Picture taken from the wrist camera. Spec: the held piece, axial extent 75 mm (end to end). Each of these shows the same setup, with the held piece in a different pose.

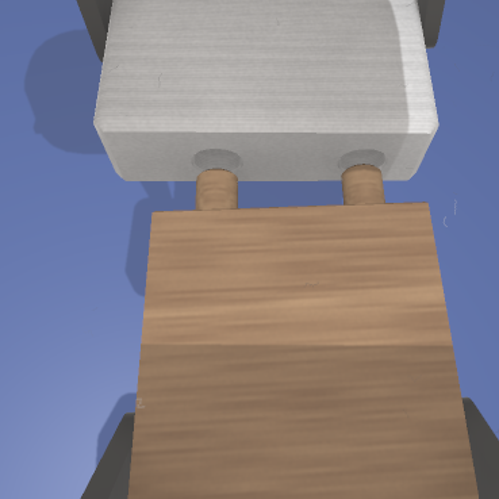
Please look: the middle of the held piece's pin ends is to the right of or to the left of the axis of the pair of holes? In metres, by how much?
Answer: left, 0.0003 m
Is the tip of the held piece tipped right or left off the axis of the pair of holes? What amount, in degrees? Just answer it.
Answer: left, 1 degree
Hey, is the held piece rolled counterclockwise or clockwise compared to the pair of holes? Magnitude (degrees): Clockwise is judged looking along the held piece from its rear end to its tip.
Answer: counterclockwise, 2 degrees
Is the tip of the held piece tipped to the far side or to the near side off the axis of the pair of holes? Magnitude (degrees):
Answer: far side, 1 degree
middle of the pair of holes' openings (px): (290, 162)
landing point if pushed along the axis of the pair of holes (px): (289, 167)
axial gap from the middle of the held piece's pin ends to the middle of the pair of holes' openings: 0.0016 m

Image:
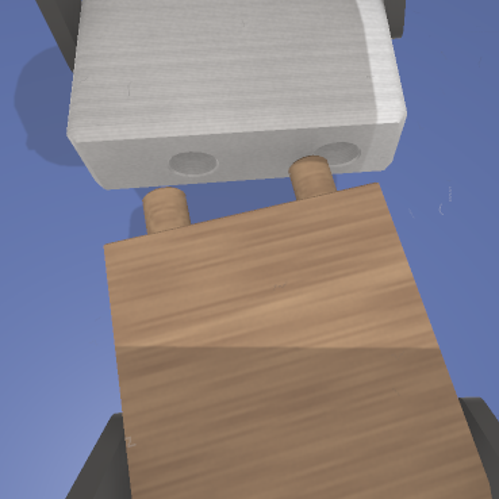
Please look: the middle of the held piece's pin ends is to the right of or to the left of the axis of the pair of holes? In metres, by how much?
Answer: left, 0.0059 m
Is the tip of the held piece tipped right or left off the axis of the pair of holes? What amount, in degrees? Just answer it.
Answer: left, 10 degrees
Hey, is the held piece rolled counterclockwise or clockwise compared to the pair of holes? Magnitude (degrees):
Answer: 0 degrees
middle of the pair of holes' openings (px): (265, 160)
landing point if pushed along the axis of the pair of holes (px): (236, 162)
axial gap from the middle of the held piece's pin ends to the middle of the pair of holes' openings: 0.0040 m
